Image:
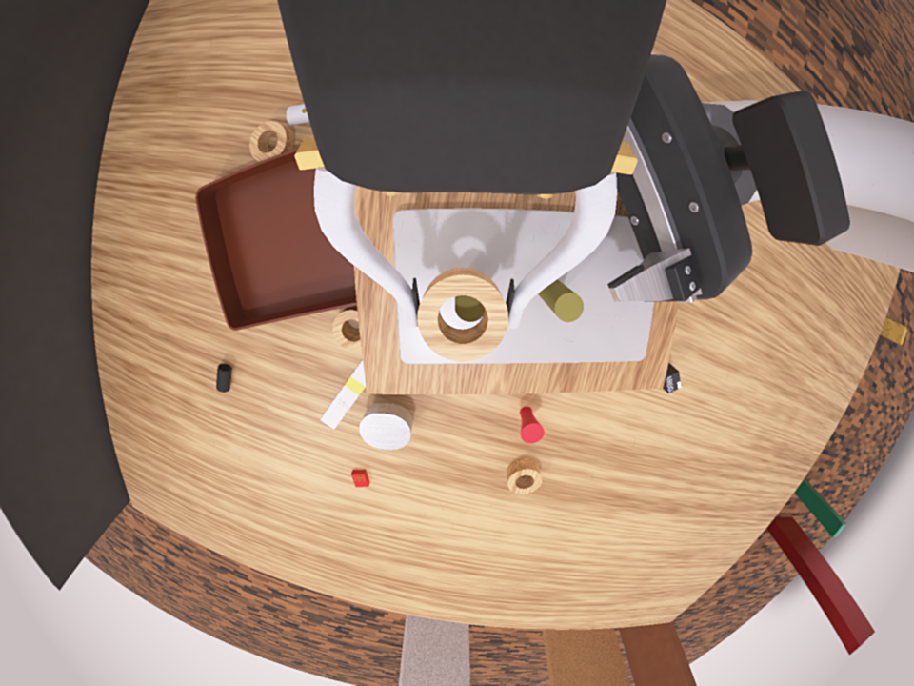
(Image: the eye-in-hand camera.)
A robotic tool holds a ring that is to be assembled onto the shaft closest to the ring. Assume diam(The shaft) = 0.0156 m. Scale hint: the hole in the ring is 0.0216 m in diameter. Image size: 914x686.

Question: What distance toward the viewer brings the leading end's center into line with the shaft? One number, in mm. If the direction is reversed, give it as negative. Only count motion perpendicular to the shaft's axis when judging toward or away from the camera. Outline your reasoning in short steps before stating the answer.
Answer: Leading end at (462, 307), shaft at (470, 307)
Gap along the axis ≈ 5.4 mm
Pushed straight on, it lands at (462, 304)
Its miss has a component of 3.2 px toward the viewer
Scale that way ≈ 1.97 px/mm
Offset = 3.2 / 1.97 = 1.6 mm
=> -1.6

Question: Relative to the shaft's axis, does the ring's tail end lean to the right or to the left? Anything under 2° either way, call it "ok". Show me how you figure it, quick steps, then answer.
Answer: Leading end at (462, 307)
20 mm back along its center line: (462, 319)
If it were straight, that would be at (462, 319)
The difference has a component of 0.0 px to the left
At about 2.35 px/mm, that's 0.0 / 2.35 = 0.0 mm
Its tail end leans asin(0.0 / 20) = 0° that way
=> ok

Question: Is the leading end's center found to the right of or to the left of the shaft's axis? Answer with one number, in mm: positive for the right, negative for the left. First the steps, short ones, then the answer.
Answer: Leading end at (462, 307), shaft at (470, 307)
Gap along the axis ≈ 5.4 mm
Pushed straight on, it lands at (462, 304)
Its miss has a component of 7.8 px to the left
Scale that way ≈ 2.04 px/mm
Offset = 7.8 / 2.04 = 3.8 mm
=> -3.8

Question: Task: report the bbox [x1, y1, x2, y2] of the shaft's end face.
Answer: [454, 291, 486, 322]

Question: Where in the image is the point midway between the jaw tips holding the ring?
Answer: (462, 323)

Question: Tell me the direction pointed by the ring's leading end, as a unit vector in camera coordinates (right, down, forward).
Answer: [0.00, -0.35, 0.94]

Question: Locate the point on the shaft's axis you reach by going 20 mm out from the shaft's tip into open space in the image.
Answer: (471, 319)

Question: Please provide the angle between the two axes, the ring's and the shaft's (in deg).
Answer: 0°
